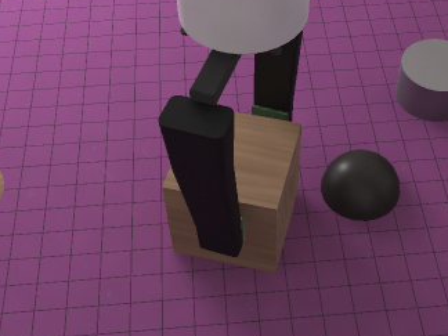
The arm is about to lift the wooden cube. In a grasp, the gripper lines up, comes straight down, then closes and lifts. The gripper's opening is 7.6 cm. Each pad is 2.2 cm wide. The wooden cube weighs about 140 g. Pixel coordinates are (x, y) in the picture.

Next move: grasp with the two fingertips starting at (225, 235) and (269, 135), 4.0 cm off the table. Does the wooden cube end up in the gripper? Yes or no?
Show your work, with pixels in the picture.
Way in: clear.
The fingers overlap it by 2.2 cm from their tips.
Width at the pads: 6.3 cm
Once gripped, the pads press on it about 5° from head-on.
Weight: about 140 g
Center of mass: (236, 189), 0.8 cm horizontally from the middle of where it's gripped
The pads can hold that.
Answer: Yes
